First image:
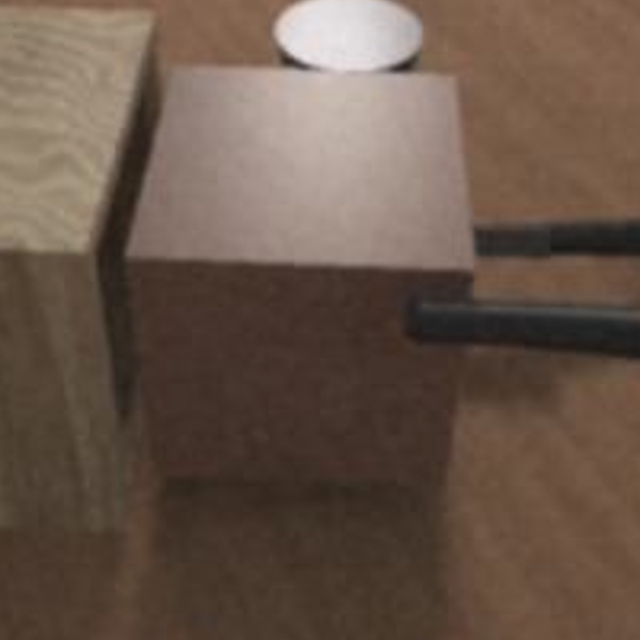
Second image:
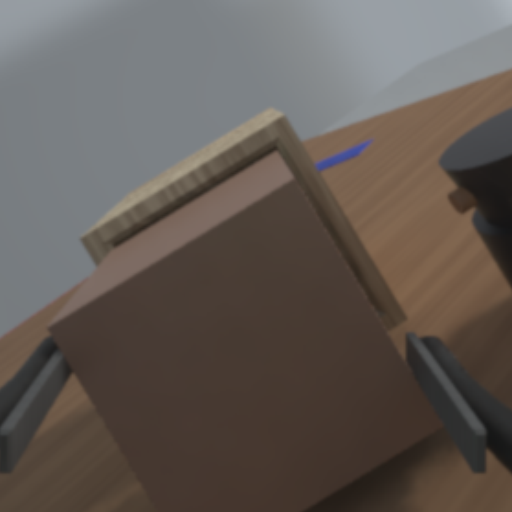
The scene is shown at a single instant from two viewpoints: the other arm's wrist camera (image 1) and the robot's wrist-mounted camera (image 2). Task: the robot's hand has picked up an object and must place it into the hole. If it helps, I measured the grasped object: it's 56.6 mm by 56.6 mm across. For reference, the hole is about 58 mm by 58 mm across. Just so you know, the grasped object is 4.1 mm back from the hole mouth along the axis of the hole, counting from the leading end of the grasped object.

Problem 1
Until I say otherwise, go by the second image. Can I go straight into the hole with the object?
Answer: Yes. It's lined up and straight, so guide it straight in.
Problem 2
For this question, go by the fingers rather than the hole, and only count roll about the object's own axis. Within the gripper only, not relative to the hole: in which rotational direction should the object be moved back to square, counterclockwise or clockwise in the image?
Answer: Clockwise
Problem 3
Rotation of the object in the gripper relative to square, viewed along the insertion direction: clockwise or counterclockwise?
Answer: Counterclockwise
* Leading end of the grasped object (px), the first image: (162, 266)
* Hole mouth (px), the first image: (141, 265)
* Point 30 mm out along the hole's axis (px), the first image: (295, 271)
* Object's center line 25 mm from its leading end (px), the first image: (290, 271)
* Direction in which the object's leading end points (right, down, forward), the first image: [-1.00, -0.04, 0.02]
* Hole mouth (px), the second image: (244, 278)
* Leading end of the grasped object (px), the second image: (244, 283)
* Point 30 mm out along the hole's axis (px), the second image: (244, 317)
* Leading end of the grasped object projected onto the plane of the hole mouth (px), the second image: (244, 278)
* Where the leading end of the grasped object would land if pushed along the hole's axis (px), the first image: (141, 265)
